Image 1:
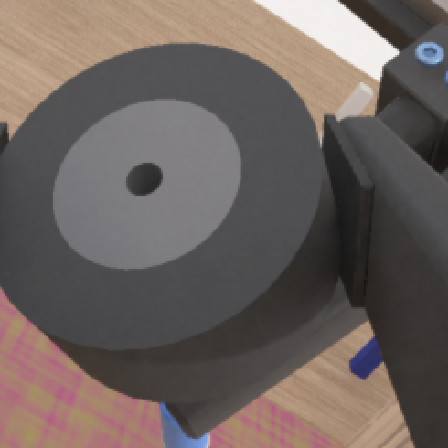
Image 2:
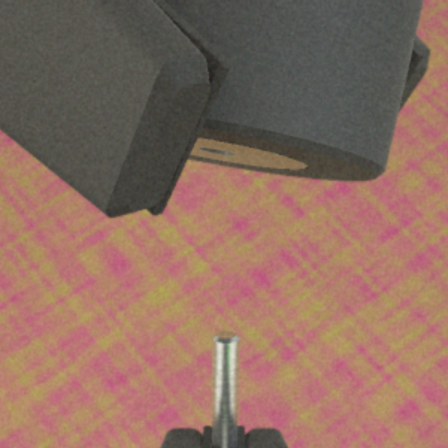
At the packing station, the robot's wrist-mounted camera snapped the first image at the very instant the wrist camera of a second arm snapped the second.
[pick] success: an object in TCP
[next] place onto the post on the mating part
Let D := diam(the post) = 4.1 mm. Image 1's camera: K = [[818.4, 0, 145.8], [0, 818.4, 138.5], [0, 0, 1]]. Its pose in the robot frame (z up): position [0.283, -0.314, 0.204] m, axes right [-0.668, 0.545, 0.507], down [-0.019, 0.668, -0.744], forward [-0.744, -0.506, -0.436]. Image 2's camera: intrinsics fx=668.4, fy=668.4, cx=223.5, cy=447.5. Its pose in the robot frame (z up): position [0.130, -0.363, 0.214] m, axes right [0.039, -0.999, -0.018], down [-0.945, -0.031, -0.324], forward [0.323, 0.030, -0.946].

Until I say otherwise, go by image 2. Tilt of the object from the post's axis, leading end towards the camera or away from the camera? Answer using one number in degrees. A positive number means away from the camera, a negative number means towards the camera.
-13
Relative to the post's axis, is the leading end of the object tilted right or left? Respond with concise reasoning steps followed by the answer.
Leading end at (217, 151)
10 mm back along its center line: (230, 64)
If it were straight, that would be at (217, 61)
The difference has a component of 12.6 px right
At about 8.22 px/mm, that's 12.6 / 8.22 = 1.5 mm
Its back end leans asin(1.5 / 10) = 9° that way, so its leading end points left
So: Left
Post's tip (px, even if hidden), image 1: (184, 314)
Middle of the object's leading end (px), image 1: (187, 251)
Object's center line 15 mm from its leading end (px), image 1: (155, 198)
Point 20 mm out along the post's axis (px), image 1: (183, 257)
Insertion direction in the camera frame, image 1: [0.04, 0.58, 0.81]
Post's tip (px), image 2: (226, 334)
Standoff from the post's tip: 24.6 mm
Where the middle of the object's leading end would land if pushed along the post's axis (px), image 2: (216, 333)
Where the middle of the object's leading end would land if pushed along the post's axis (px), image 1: (187, 322)
